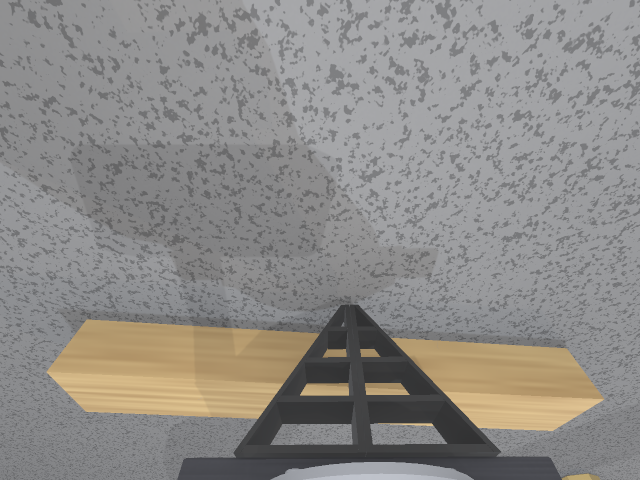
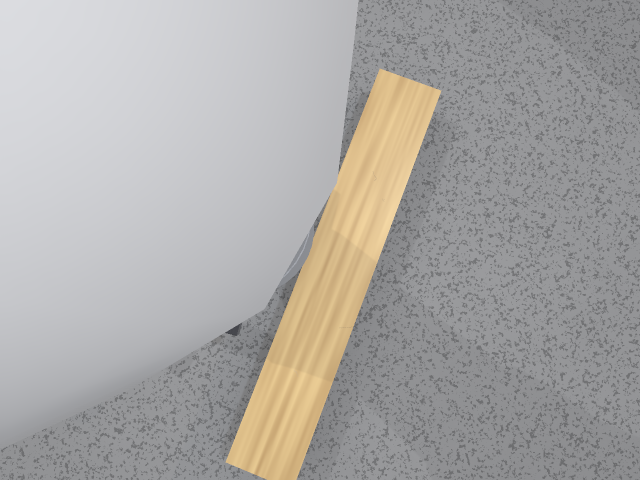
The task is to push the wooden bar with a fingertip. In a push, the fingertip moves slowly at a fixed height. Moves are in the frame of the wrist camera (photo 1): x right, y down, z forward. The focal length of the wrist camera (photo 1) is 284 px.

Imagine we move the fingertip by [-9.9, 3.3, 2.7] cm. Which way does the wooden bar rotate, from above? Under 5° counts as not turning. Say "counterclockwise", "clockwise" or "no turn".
counterclockwise
